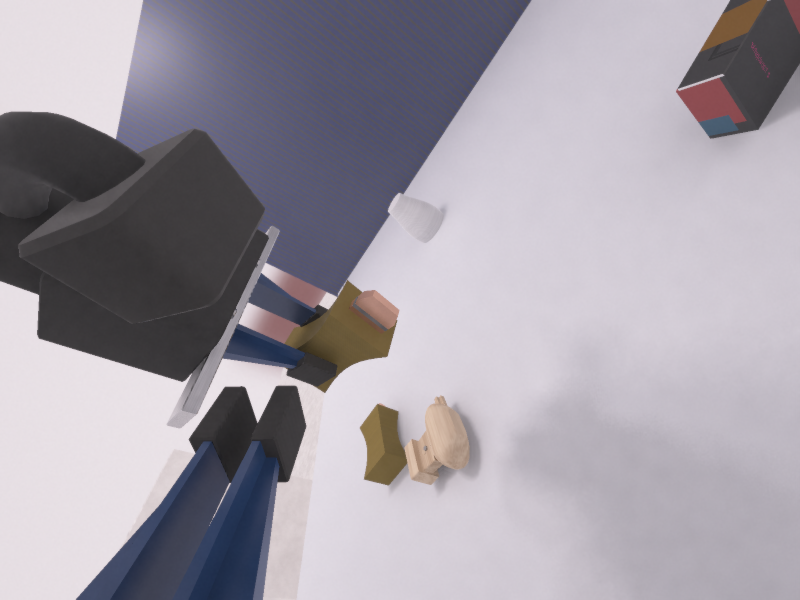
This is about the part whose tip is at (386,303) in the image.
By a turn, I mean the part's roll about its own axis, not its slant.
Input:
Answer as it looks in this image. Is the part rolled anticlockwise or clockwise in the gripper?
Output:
Clockwise
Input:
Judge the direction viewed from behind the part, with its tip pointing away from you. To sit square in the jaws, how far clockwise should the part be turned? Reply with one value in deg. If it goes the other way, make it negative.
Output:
12
